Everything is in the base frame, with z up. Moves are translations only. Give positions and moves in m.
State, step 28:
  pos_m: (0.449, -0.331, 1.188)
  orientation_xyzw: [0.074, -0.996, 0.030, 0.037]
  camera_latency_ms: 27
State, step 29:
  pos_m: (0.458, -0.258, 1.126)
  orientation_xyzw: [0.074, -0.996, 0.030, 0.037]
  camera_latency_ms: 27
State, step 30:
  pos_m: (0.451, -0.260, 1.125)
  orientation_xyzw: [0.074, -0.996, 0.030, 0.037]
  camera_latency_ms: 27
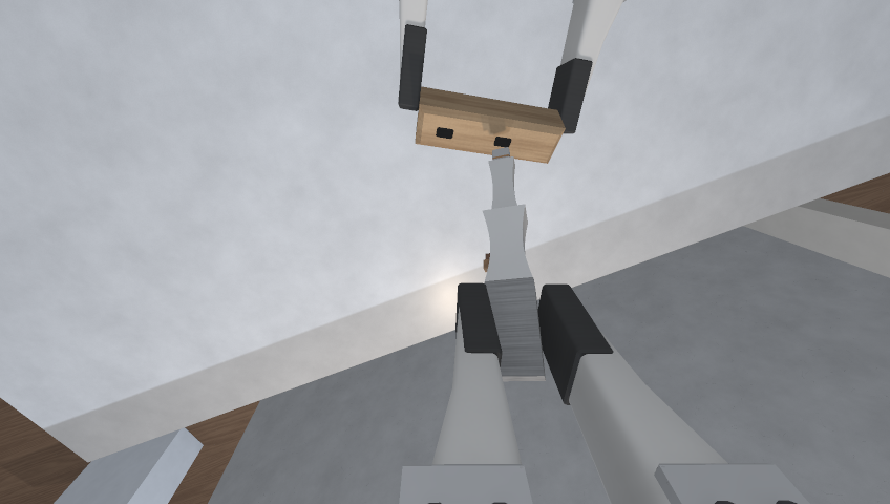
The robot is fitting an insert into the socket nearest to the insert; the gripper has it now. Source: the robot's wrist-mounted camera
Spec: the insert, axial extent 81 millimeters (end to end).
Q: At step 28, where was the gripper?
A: (0.449, -0.331, 1.188)

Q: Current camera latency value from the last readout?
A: 27 ms

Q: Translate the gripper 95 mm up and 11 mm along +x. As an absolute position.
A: (0.462, -0.260, 1.220)
